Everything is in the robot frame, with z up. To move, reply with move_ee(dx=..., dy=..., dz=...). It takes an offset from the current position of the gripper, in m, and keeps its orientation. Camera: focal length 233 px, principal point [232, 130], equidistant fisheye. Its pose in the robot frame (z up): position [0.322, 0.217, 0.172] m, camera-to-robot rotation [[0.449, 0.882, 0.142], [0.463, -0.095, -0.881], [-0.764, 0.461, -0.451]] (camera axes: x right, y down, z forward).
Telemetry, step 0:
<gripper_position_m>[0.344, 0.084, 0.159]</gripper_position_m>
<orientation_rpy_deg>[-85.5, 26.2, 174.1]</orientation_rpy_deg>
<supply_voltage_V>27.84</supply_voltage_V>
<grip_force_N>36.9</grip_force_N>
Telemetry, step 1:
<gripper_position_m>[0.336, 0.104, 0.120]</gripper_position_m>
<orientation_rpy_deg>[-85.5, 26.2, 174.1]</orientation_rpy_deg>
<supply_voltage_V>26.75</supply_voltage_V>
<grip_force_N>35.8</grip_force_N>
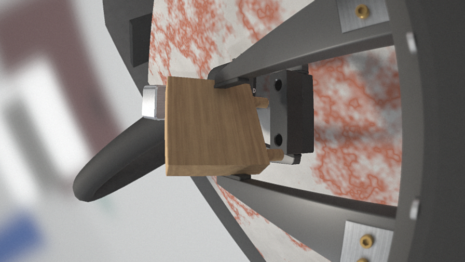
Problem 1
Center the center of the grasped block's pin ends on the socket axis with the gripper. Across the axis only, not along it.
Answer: move_ee(dx=-0.009, dy=-0.009, dz=-0.005)

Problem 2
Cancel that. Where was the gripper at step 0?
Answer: [0.344, 0.084, 0.159]

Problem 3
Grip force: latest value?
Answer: 35.8 N

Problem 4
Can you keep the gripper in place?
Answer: move_ee(dx=0.000, dy=0.000, dz=0.000)
